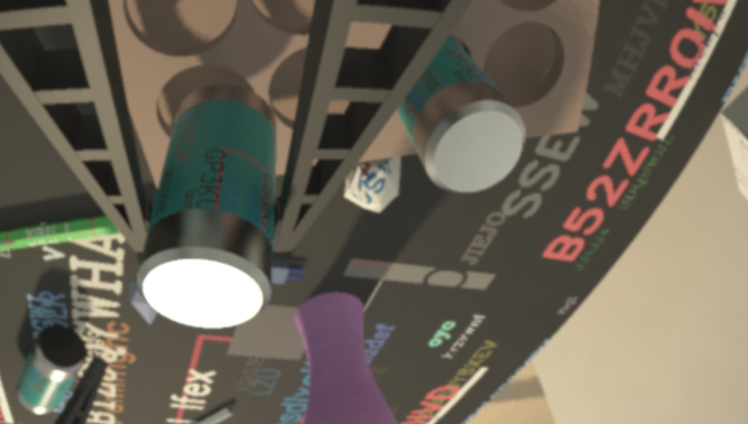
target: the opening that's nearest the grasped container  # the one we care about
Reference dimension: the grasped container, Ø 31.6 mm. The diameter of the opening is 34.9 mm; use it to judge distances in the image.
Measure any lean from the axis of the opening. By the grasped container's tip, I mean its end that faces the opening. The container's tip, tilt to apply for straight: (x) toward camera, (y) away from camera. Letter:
y

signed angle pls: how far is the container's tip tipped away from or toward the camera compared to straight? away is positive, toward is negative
-6°

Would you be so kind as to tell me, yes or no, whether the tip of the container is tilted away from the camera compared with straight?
No

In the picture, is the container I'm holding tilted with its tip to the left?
No

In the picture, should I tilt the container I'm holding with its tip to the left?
Yes

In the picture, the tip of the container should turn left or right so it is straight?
left

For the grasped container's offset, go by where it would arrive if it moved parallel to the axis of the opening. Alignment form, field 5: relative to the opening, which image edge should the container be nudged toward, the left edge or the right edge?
Left edge

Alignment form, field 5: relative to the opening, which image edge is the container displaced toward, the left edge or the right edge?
Right edge

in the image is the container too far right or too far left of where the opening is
too far right

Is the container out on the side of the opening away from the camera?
No
